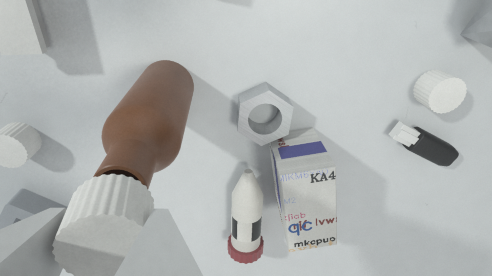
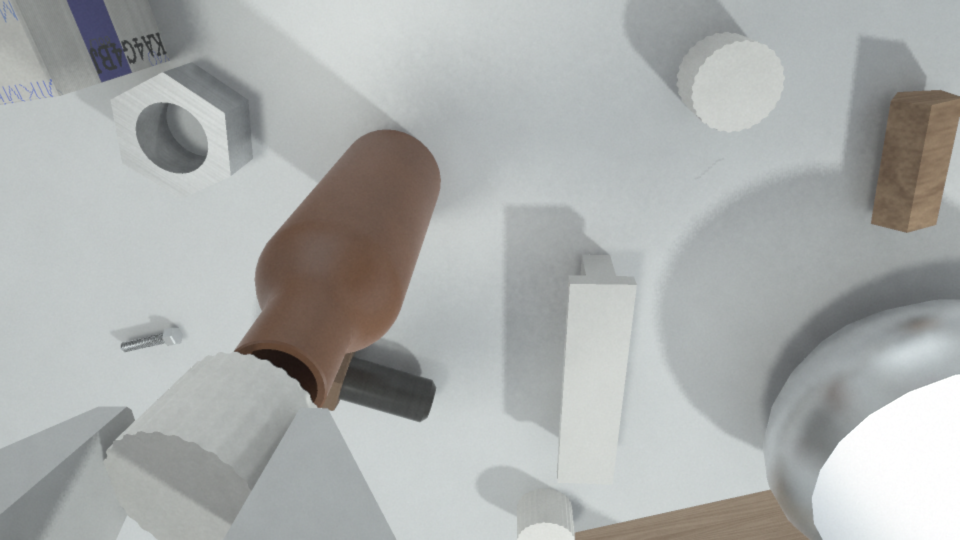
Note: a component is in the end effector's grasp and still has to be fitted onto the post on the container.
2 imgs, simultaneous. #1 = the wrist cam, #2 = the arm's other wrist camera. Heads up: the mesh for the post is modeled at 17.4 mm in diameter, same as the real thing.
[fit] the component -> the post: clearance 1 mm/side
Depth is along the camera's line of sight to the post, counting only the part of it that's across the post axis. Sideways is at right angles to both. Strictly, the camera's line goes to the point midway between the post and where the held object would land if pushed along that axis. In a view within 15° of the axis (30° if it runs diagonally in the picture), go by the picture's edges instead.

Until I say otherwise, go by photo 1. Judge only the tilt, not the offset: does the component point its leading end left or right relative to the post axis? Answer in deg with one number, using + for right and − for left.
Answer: -8
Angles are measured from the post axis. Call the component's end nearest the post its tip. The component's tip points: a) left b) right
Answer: a
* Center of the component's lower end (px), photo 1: [113, 206]
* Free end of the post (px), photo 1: [119, 187]
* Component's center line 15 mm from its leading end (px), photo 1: [105, 243]
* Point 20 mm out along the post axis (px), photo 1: [98, 233]
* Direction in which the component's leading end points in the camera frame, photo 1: [-0.22, -0.46, 0.86]
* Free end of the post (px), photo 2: [275, 383]
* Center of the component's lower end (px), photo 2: [253, 413]
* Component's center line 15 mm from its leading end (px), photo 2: [193, 487]
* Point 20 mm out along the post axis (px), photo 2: [224, 474]
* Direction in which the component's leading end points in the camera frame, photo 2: [0.21, -0.46, 0.86]
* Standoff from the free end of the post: 8.2 mm
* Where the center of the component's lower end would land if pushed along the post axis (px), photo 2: [272, 380]
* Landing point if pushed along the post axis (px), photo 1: [121, 189]
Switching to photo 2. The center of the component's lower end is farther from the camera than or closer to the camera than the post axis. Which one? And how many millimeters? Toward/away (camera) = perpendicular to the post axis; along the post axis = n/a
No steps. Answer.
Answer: Closer, 0.3 mm
